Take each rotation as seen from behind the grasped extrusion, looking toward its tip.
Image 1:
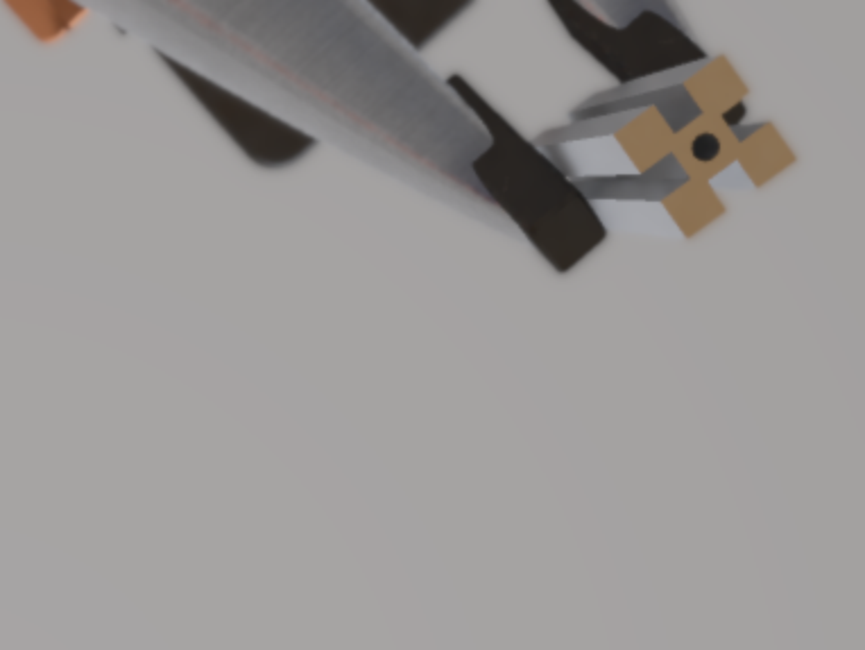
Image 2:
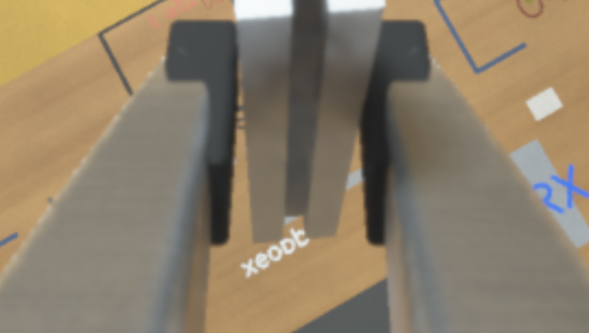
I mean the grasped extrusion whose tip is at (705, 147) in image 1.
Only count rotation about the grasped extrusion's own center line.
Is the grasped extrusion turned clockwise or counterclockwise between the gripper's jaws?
counterclockwise
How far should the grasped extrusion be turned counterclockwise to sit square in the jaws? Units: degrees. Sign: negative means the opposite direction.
-5
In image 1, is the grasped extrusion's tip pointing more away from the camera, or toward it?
toward
